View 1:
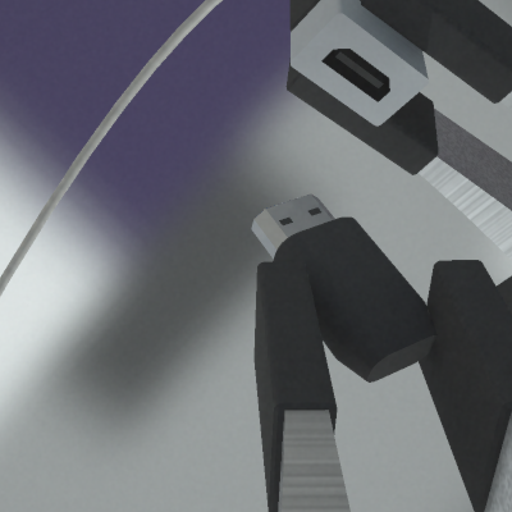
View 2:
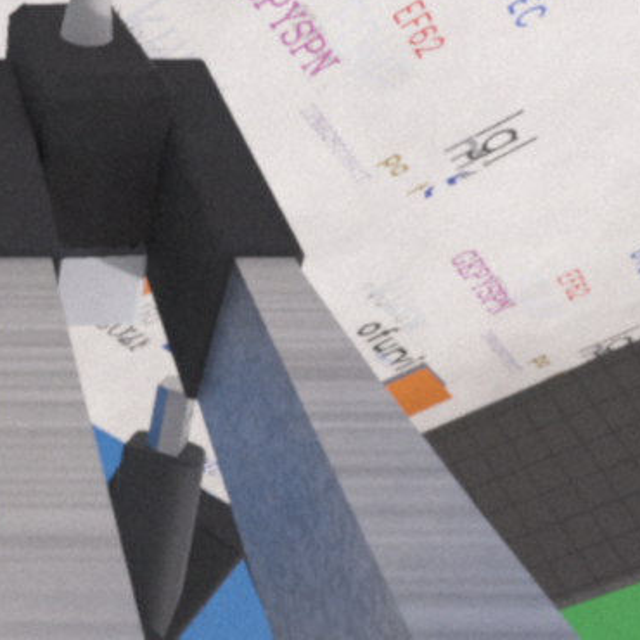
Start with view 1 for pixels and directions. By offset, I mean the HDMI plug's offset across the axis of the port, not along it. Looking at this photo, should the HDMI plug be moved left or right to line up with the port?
It should be moved right.

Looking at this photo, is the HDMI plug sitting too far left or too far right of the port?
It's sitting too far left.

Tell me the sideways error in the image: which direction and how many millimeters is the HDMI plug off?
Left, 14.9 mm

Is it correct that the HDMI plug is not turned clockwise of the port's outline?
Yes

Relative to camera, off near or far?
Far

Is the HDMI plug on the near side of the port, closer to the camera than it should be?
No

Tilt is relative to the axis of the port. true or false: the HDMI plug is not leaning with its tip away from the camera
true

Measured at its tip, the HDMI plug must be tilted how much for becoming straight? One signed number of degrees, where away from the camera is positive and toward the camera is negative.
+12°

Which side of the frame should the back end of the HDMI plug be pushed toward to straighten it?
Left

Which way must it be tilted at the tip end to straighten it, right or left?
right
